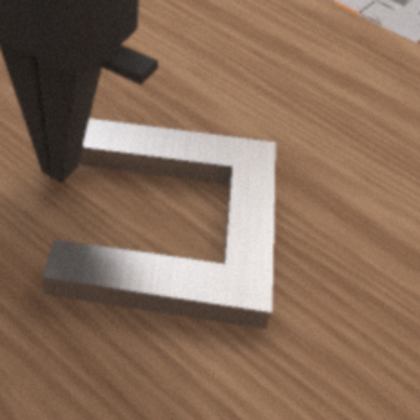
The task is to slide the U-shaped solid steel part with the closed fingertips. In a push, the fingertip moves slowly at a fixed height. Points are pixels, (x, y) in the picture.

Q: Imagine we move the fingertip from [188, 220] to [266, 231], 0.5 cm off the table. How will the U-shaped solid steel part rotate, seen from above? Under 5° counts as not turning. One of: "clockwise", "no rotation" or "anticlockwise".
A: no rotation
